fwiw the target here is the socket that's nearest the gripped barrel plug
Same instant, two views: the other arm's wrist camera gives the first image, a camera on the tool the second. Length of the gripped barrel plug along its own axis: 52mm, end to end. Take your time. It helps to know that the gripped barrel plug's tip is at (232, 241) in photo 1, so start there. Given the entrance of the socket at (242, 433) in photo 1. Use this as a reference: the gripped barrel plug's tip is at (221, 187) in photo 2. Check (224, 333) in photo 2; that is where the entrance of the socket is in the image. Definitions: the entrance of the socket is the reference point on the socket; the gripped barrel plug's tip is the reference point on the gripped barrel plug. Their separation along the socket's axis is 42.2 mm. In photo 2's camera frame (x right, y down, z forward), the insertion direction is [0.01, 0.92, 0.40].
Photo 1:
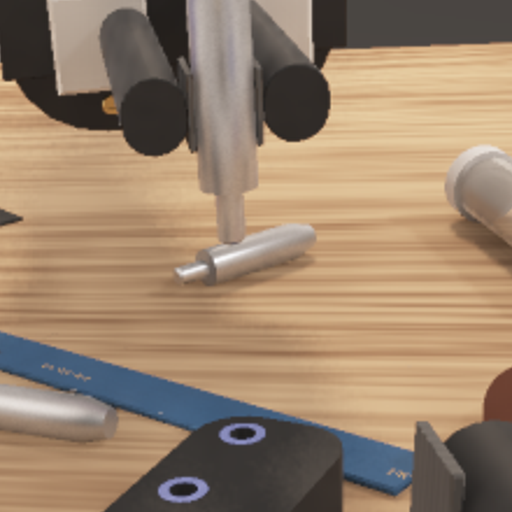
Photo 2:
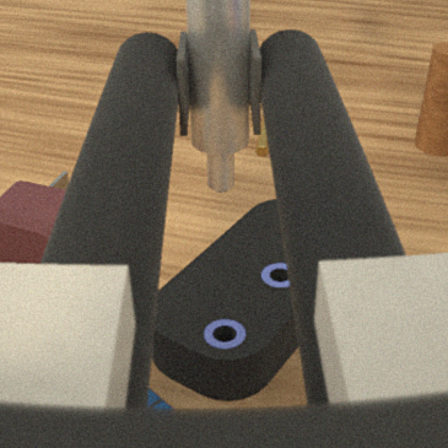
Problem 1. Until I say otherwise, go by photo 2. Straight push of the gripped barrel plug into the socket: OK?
Yes. It's lined up and straight, so push it straight in.
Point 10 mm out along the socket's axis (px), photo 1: (240, 390)
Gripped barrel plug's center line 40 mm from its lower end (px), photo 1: (219, 27)
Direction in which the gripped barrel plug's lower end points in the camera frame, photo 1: [0.08, 0.86, 0.50]
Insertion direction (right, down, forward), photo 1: [0.08, 0.86, 0.50]
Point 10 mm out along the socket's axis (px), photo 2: (223, 303)
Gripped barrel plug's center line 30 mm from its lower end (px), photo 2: (218, 49)
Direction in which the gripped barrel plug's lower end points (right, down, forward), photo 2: [0.01, 0.92, 0.40]
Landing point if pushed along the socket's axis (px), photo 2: (224, 333)
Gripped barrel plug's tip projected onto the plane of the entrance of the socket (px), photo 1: (242, 433)

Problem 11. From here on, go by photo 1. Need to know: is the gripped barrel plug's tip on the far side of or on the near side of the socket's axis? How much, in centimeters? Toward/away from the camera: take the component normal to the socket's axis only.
0.0 cm
